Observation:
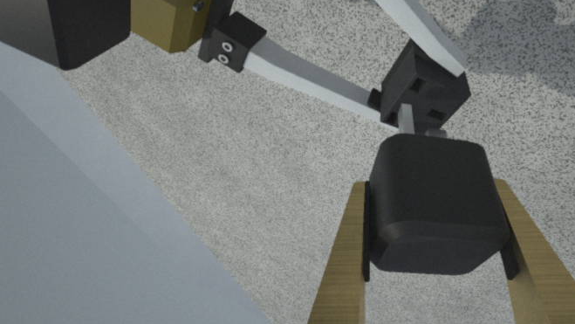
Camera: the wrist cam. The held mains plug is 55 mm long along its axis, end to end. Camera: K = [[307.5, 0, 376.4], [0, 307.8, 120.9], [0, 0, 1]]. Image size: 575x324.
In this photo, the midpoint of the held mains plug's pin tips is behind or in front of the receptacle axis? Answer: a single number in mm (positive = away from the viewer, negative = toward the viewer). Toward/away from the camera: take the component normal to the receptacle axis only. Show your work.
Tip at (418, 129), receptacle at (423, 110)
Gap along the axis ≈ 9.0 mm
Pushed straight in, it lands at (417, 114)
Its miss has a component of 3.8 px away from the viewer
Scale that way ≈ 1.56 px/mm
Offset = 3.8 / 1.56 = 2.4 mm
Answer: 2.4

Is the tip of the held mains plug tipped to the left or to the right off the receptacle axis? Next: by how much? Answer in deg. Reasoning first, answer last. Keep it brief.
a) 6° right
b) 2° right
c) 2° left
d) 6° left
Tip at (418, 129)
50 mm back along its center line: (433, 243)
If it were straight, that would be at (428, 242)
The difference has a component of 4.9 px to the right
At about 3.09 px/mm, that's 4.9 / 3.09 = 1.6 mm
Its rear end leans asin(1.6 / 50) = 2° that way, so its tip points to the left
Answer: c

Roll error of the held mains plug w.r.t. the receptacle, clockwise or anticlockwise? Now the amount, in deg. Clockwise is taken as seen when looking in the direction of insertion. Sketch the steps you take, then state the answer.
Across its tip, its midline runs from (393, 125) to (443, 132)
Matched to the receptacle, that would run from (395, 121) to (440, 136)
So it's rolled about 15° anticlockwise
Answer: anticlockwise, 15°

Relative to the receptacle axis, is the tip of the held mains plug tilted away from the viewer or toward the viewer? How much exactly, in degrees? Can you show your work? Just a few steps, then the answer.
Tip at (418, 129)
50 mm back along its center line: (433, 243)
If it were straight, that would be at (428, 242)
The difference has a component of 1.5 px away from the viewer
At about 1.23 px/mm, that's 1.5 / 1.23 = 1.2 mm
Its rear end leans asin(1.2 / 50) = 1° that way, so its tip points toward the viewer
Answer: toward, 1°

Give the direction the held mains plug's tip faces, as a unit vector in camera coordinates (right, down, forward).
[0.00, -0.74, 0.68]
